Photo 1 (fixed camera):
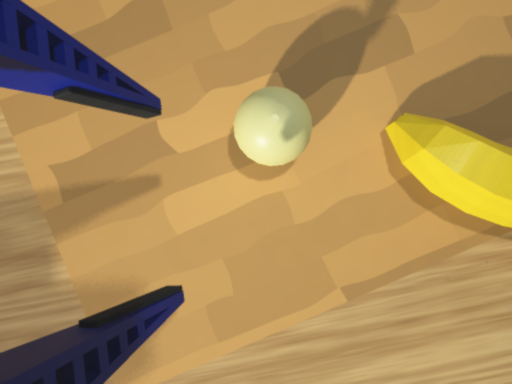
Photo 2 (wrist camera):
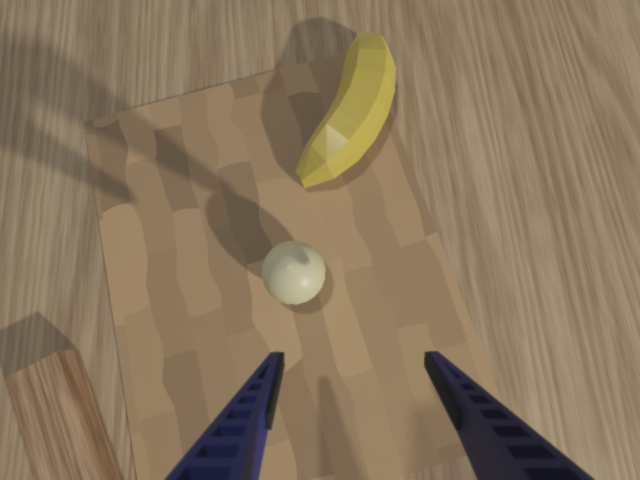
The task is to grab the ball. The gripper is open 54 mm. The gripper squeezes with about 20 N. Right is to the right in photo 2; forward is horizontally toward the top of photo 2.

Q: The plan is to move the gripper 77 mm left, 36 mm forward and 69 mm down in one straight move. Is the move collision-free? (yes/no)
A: no
